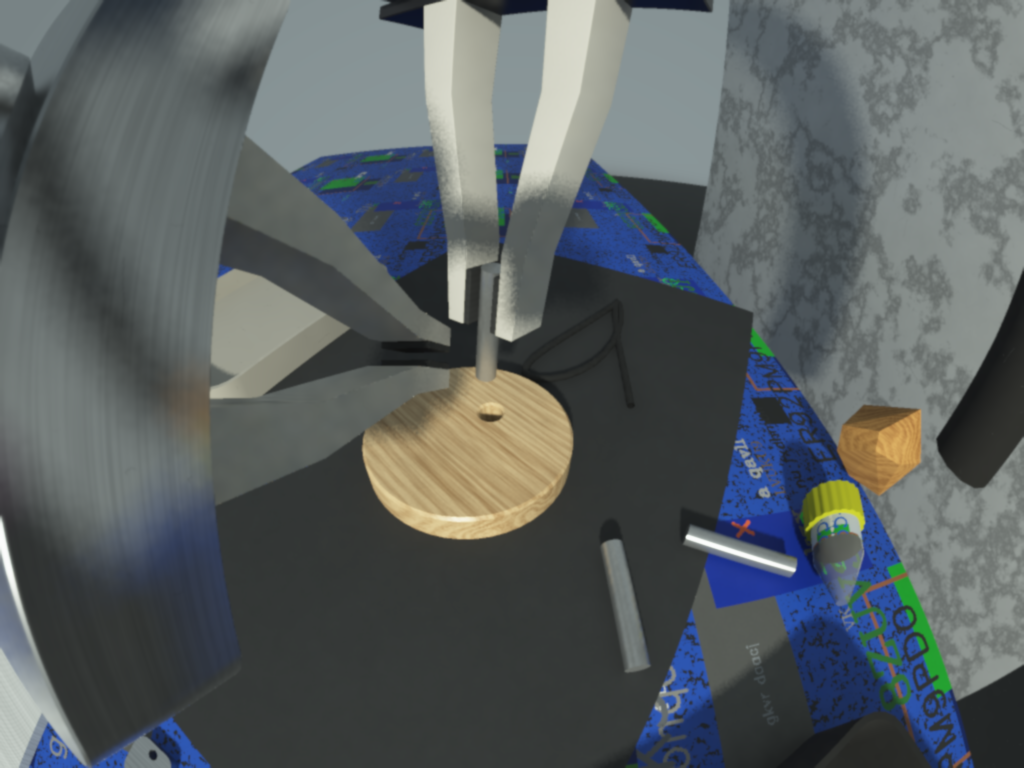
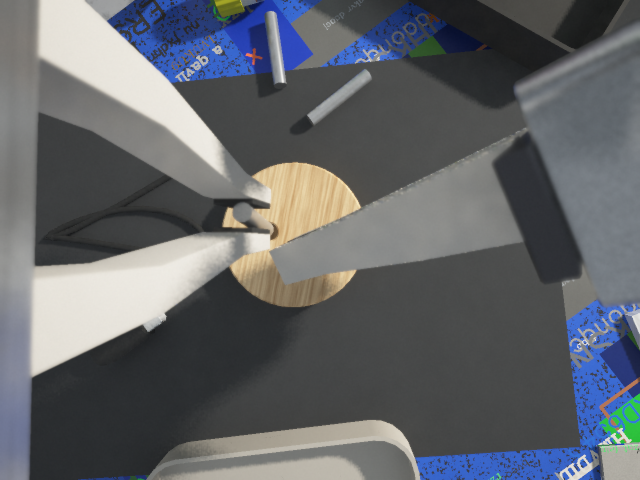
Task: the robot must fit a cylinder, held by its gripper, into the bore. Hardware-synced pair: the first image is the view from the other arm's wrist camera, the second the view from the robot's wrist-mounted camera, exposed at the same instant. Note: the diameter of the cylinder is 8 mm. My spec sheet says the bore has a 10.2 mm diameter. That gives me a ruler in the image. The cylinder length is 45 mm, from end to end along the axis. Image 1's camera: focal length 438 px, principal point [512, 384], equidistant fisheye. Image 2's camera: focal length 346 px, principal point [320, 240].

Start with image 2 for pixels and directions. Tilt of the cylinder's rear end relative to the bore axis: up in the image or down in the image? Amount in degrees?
Up, 5°
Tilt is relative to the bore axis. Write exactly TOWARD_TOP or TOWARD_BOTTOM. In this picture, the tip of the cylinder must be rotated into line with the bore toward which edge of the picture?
TOWARD_TOP
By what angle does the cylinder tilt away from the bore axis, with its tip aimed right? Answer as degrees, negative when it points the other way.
+1
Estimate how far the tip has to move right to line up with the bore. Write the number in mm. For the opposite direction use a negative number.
-2.4
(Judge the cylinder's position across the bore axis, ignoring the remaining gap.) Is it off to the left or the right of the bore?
right
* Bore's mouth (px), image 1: [490, 412]
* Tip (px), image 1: [485, 375]
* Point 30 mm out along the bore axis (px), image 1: [489, 353]
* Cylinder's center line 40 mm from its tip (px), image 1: [492, 282]
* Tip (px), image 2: [266, 229]
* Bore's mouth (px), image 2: [269, 231]
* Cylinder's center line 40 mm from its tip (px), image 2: [245, 214]
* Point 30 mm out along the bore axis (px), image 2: [257, 228]
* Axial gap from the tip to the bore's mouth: 21.2 mm
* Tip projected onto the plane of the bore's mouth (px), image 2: [273, 232]
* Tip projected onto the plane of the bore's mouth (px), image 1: [486, 415]
